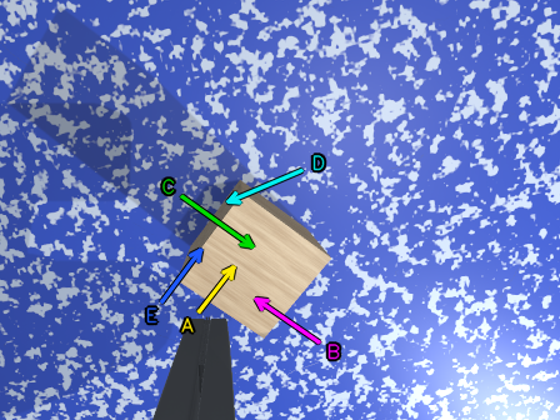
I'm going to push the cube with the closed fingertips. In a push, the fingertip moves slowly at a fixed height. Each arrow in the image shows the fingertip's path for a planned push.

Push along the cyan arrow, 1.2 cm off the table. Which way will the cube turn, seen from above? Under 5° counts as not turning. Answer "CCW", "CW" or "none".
CCW
